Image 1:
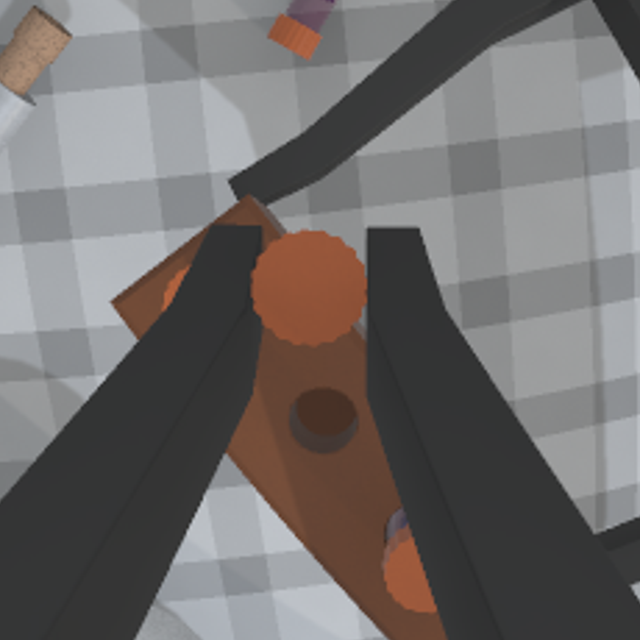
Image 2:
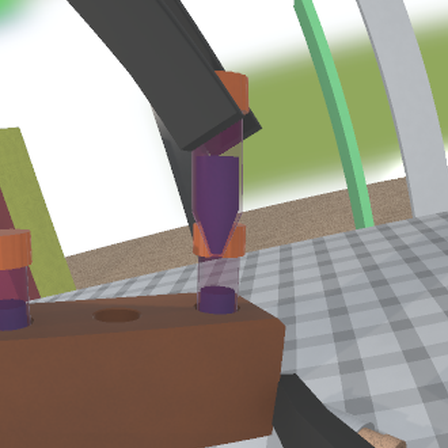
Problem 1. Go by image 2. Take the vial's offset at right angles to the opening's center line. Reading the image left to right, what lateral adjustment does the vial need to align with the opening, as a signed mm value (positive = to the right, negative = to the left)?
-23.6 mm
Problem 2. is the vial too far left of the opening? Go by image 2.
no
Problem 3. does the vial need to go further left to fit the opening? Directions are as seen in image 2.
yes
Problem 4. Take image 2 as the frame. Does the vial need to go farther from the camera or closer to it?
Farther from the camera, by 10.3 mm.
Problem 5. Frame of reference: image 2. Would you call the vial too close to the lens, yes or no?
Yes
